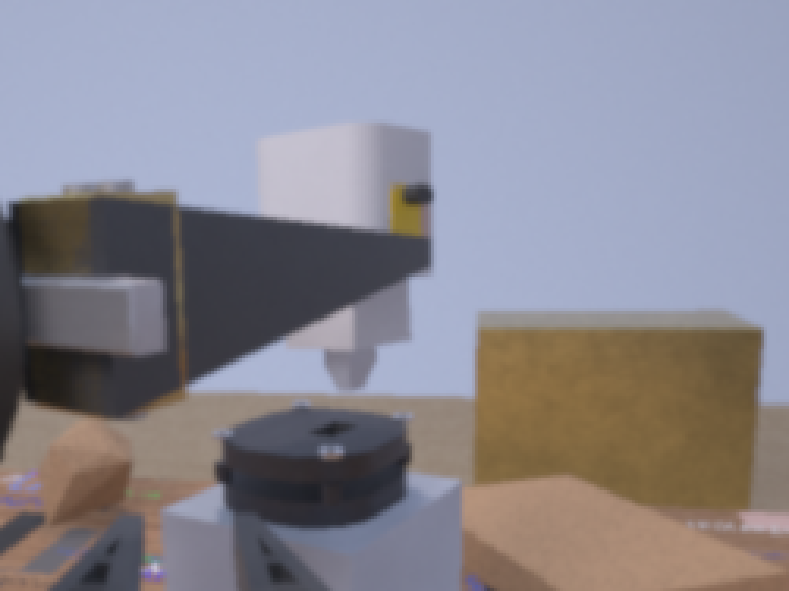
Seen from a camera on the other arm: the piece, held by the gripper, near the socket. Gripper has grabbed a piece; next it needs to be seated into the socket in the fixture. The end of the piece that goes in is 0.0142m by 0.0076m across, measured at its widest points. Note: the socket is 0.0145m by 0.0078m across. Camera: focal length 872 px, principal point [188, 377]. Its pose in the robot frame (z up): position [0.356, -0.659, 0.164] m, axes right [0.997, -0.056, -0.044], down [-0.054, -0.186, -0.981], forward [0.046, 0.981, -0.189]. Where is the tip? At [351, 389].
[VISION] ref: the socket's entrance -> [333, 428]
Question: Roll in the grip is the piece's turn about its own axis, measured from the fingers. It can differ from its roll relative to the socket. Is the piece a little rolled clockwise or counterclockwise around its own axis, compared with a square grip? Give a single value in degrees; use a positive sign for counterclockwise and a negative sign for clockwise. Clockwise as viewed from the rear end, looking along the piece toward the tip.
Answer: 1

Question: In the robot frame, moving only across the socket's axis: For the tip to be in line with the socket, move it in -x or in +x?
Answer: -x

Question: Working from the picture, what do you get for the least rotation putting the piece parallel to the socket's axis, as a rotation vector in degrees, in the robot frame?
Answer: [5, 0, 0]

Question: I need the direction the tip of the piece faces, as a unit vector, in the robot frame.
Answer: [0.00, -0.08, -1.00]

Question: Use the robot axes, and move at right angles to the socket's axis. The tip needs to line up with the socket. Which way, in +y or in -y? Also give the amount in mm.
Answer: Can't tell exactly from this view: somewhere between 0 mm and 11 mm +y. A closer look or another angle would help.

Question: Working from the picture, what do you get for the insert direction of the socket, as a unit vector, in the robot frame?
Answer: [0.00, 0.00, -1.00]

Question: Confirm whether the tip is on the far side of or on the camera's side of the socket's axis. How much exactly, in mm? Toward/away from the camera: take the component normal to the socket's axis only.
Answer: Hard to tell from this view: somewhere between 9 mm to the camera's side and 5 mm to the far side. A closer look or another angle would help.

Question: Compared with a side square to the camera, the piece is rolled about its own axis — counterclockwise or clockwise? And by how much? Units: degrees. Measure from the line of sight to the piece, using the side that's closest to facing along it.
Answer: Clockwise, 32°

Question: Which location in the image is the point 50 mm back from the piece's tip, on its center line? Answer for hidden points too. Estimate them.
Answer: [345, 199]

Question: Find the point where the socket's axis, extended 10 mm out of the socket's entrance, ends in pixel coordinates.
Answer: [333, 393]

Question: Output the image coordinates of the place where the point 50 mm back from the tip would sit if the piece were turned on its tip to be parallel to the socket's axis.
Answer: [349, 198]

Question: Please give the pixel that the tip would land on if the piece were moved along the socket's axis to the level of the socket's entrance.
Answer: [351, 430]
